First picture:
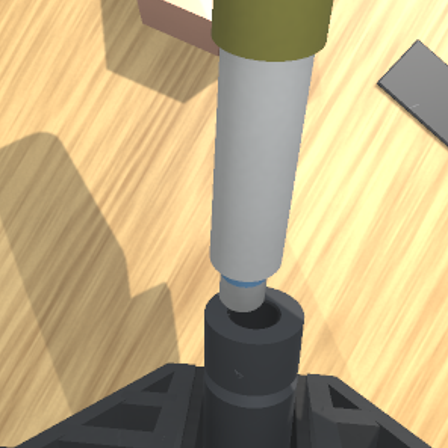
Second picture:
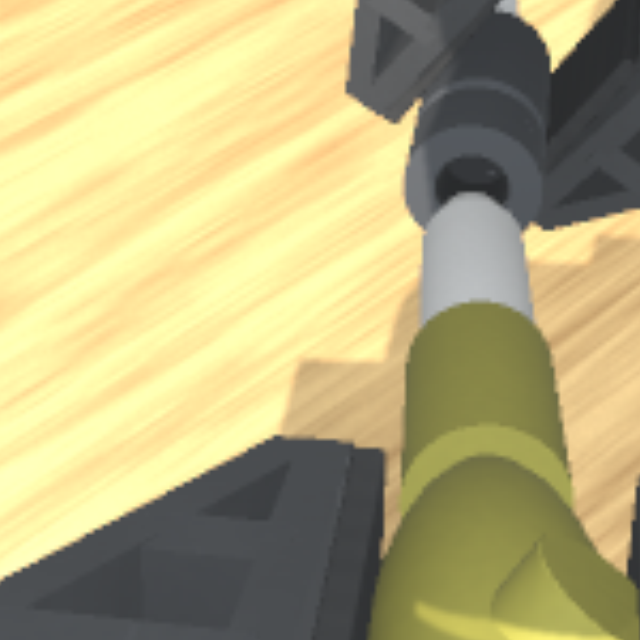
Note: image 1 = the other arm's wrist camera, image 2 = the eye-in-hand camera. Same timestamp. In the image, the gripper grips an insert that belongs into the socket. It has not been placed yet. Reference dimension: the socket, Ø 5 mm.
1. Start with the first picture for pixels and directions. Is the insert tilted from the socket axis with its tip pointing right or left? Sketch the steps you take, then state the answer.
Tip at [241, 296]
20 mm back along its center line: [258, 129]
If it were straight, that would be at [250, 108]
The difference has a component of 9.6 px right
At about 11.87 px/mm, that's 9.6 / 11.87 = 0.8 mm
Its back end leans asin(0.8 / 20) = 2° that way, so its tip points left
Final answer: left
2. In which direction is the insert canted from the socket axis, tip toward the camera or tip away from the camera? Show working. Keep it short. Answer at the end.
If it were straight, the insert would be seen about 55° from end-on
It's seen about 44° from end-on
Its back end leans 55 - 44 = 11° toward the camera, so its tip points away from the camera
Final answer: away
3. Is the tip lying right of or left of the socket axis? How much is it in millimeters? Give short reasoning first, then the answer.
Tip at [241, 296], socket at [254, 312]
Gap along the axis ≈ 0.6 mm
Pushed straight in, it lands at [241, 300]
Its miss has a component of 13.5 px left
Scale that way ≈ 9.75 px/mm
Offset = 13.5 / 9.75 = 1.4 mm
Final answer: left, 1.4 mm
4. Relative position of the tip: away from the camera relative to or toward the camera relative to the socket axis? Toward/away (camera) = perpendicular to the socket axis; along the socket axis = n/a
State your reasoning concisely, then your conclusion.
The first picture: tip at [241, 296], socket at [254, 312]
The second picture: tip at [471, 222], socket at [472, 189]
Let g be the gap along the axis, d the offset away from the first picture's camera, and s the offset to the right in the first picture
s ≈ -1.4 mm
In the first picture it looks 1.6 mm out along the axis: 0.81 g + 0.59 d + 0.01 s = 1.6
In the second picture it looks 0.3 mm across the axis (right is positive): -0.48 d - 0.88 s = 0.3
Solving: g = 0.6 mm, d = 1.9 mm
Final answer: away
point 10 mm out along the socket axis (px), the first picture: [259, 226]
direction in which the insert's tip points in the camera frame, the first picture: [-0.01, 0.72, 0.69]
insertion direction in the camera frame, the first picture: [0.01, 0.85, 0.53]
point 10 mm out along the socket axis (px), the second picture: [462, 257]
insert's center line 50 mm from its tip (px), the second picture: [489, 556]
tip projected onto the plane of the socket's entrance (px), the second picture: [472, 218]
